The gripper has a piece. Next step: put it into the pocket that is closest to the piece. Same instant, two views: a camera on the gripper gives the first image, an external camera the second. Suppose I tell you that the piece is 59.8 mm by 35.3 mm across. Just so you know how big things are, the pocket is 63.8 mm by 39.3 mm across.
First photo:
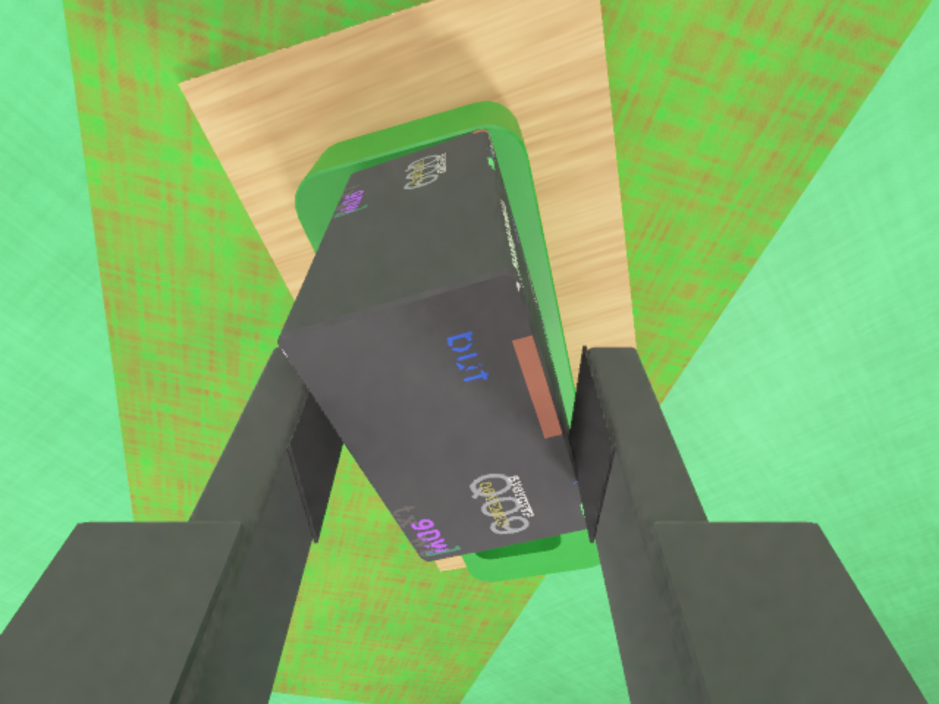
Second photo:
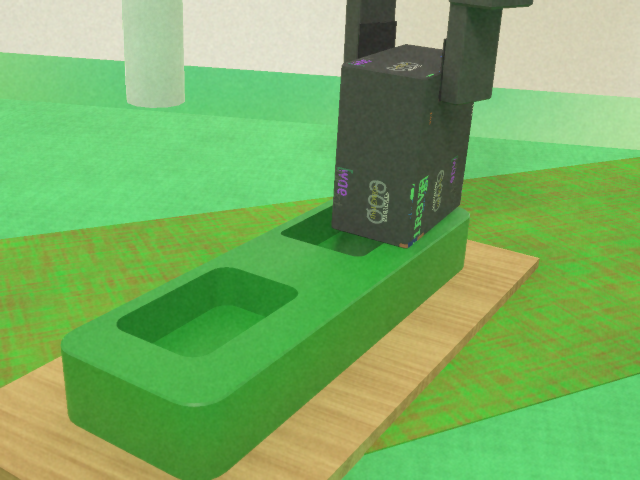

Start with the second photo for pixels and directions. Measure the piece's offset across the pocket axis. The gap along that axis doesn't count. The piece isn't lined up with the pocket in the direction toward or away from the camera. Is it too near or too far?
Too far

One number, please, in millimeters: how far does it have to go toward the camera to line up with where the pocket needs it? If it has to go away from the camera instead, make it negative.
+8.3 mm
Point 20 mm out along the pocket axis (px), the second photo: (360, 177)
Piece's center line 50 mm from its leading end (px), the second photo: (410, 102)
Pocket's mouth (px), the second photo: (357, 222)
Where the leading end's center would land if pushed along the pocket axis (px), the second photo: (398, 218)
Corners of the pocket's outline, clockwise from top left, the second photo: (276, 233), (355, 193), (431, 211), (360, 258)
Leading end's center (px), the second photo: (398, 216)
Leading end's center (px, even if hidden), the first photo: (456, 260)

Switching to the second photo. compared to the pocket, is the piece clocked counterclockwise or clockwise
counterclockwise

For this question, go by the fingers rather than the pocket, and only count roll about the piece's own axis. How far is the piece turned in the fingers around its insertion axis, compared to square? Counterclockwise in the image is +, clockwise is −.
18°
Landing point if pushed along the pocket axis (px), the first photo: (456, 258)
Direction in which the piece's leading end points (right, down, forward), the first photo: [-0.03, -0.60, 0.80]
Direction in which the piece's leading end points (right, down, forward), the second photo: [-0.05, 0.91, 0.41]
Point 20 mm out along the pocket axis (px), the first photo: (428, 355)
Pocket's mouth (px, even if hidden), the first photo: (432, 314)

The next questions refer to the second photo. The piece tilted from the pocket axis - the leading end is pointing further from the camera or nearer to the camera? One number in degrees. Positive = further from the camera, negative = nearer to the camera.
1

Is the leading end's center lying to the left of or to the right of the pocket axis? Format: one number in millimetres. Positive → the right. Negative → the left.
17.2

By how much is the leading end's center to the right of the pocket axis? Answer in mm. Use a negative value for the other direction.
17.2

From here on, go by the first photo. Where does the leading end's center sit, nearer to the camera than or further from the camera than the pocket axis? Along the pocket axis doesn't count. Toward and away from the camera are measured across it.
Nearer
